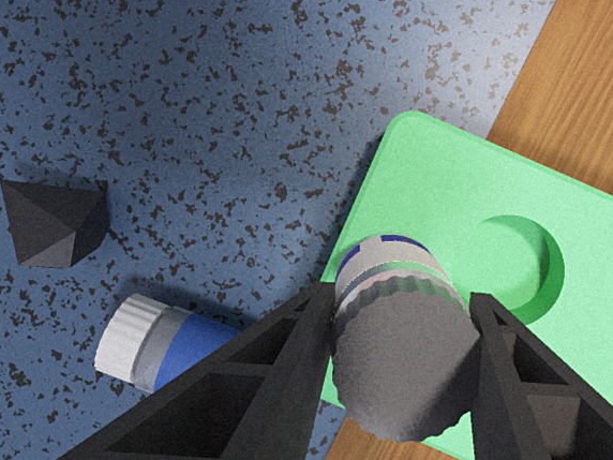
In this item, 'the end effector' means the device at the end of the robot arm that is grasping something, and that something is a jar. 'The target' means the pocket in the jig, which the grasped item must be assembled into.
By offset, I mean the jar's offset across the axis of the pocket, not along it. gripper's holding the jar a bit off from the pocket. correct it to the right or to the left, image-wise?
to the right
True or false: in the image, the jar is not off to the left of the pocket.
False
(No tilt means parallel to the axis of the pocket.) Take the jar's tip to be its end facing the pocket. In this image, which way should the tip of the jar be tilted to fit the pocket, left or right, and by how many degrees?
Right, 6 degrees
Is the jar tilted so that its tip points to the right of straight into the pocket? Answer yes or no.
no
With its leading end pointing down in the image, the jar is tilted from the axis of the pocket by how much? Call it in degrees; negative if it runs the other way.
-2
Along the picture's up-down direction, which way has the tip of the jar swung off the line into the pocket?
Upward
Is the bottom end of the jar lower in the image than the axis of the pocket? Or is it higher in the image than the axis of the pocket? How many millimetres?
0.6 mm higher
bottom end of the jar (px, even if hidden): [387, 282]
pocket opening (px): [508, 271]
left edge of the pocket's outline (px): [451, 271]
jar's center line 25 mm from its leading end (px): [394, 308]
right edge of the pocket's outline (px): [564, 271]
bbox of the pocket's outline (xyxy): [451, 214, 564, 328]
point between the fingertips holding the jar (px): [400, 320]
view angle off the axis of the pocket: 13°
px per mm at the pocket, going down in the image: 3.3
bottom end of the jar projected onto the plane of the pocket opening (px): [390, 269]
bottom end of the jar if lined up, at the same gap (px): [518, 284]
